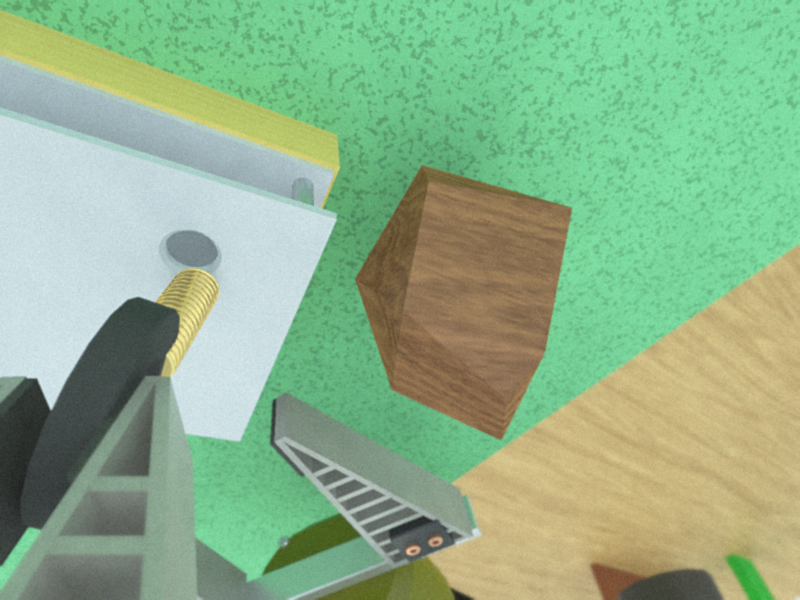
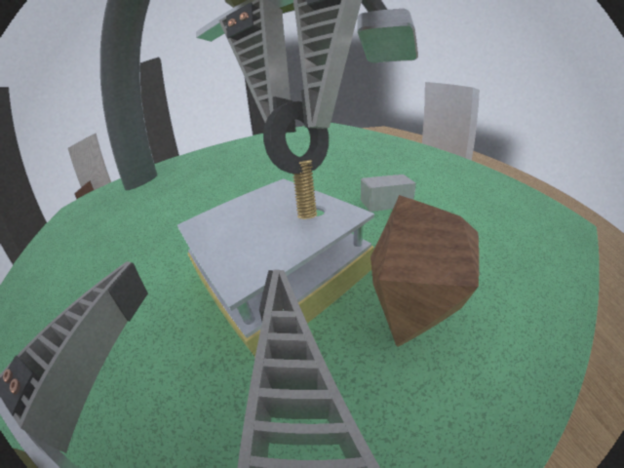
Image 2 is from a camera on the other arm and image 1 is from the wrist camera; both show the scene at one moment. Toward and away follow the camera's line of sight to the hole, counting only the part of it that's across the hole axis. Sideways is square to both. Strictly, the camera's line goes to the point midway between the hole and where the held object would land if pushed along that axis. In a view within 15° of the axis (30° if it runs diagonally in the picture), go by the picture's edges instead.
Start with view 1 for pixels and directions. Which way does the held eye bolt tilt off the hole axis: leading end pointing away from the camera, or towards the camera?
Away
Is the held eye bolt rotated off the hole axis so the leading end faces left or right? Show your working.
Leading end at [197, 287]
50 mm back along its center line: [69, 474]
If it were straight, that would be at [137, 516]
The difference has a component of 77.1 px left
At about 8.22 px/mm, that's 77.1 / 8.22 = 9.4 mm
Its tail end leans asin(9.4 / 50) = 11° that way, so its leading end points right
Answer: Right
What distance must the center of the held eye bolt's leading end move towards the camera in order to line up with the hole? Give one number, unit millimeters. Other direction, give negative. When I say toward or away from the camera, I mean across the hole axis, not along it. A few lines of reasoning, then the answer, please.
View 1: leading end at [197, 287], hole at [190, 254]
View 2: leading end at [307, 216], hole at [314, 210]
Let g be the gap along the axis, d the offset away from view 1's camera, and s the offset to the right in view 1
s ≈ 2.9 mm
In view 1 it looks 6.4 mm out along the axis: 0.62 g + 0.79 d - 0.02 s = 6.4
In view 2 it looks -2.3 mm out along the axis: 0.87 g - 0.31 d - 0.37 s = -2.3
Solving: g = 1.2 mm, d = 7.3 mm
Answer: 7.3
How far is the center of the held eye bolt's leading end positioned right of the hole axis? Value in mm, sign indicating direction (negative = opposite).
2.9
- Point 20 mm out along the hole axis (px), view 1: [170, 321]
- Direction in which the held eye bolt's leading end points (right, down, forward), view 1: [0.00, -0.49, 0.87]
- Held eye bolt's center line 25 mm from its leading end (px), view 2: [301, 165]
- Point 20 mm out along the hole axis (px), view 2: [311, 174]
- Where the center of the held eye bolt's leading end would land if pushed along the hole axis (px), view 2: [307, 218]
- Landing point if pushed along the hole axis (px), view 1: [198, 283]
